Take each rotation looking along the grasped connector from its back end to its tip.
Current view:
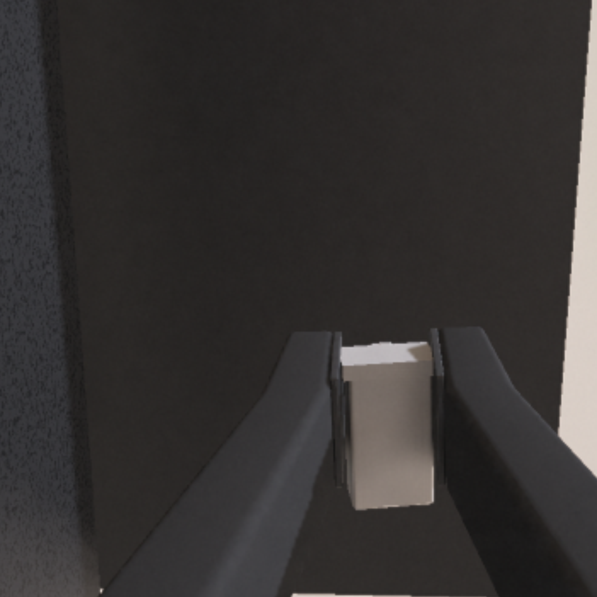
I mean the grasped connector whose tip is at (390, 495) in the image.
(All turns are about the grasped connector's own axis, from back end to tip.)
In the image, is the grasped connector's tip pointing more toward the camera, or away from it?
Away
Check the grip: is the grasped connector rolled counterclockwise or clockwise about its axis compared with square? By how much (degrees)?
7.7 deg counterclockwise
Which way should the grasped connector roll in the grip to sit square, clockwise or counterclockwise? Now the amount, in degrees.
7.7 deg clockwise
